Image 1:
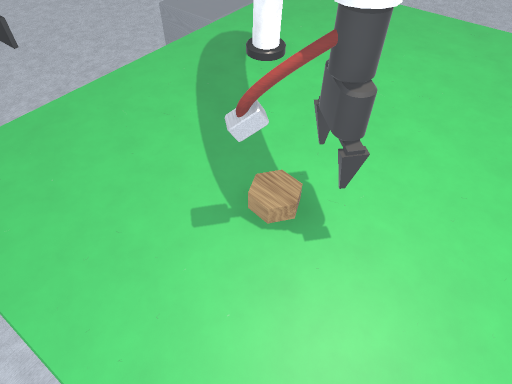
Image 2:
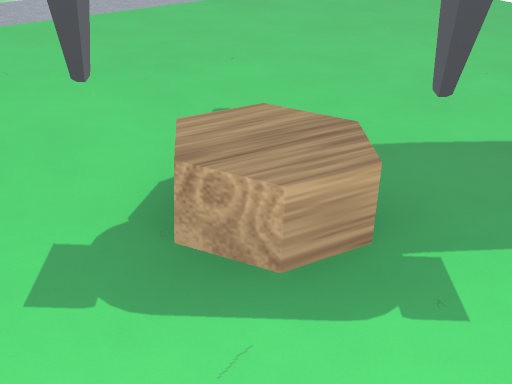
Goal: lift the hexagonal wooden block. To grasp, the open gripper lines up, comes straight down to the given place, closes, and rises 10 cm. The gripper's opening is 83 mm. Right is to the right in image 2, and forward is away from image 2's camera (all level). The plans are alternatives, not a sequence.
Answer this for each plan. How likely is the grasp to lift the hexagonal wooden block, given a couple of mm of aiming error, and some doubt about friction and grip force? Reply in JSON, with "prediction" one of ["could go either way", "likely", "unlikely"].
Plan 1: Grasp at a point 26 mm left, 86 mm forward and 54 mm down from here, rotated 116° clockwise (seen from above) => {"prediction": "unlikely"}
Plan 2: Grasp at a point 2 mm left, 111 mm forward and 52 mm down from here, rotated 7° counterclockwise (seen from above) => {"prediction": "unlikely"}
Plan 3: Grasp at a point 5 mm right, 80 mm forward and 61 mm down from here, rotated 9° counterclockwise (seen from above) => {"prediction": "likely"}
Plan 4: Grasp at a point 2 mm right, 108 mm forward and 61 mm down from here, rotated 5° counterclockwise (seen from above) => {"prediction": "unlikely"}
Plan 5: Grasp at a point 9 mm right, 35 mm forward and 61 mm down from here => {"prediction": "unlikely"}
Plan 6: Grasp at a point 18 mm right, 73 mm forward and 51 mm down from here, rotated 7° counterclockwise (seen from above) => {"prediction": "unlikely"}
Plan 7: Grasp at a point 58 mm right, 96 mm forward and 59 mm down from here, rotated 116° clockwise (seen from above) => {"prediction": "unlikely"}
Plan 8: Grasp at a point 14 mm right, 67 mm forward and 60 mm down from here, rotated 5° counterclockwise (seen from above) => {"prediction": "could go either way"}
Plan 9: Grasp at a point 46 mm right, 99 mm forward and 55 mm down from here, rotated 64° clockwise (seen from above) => {"prediction": "unlikely"}
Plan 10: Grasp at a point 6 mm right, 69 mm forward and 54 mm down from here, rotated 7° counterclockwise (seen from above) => {"prediction": "likely"}
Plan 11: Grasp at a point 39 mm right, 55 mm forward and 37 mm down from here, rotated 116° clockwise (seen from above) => {"prediction": "unlikely"}
